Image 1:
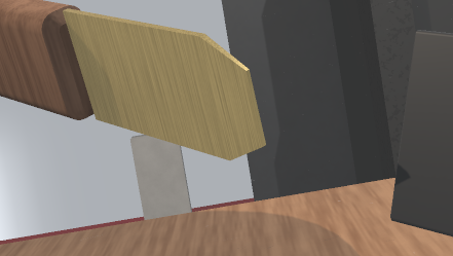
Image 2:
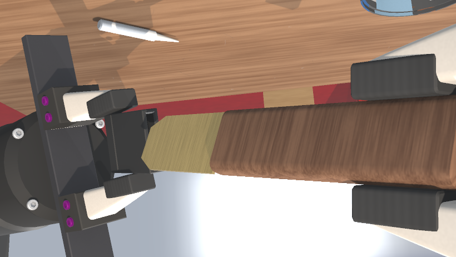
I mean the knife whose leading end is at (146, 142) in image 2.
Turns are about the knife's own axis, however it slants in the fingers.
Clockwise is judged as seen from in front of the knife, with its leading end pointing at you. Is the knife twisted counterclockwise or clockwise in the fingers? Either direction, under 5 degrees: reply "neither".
Counterclockwise

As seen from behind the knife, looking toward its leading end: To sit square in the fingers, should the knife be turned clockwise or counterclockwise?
Counterclockwise

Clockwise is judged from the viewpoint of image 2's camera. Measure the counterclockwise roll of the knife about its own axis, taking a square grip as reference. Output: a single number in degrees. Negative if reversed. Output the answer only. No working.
-20
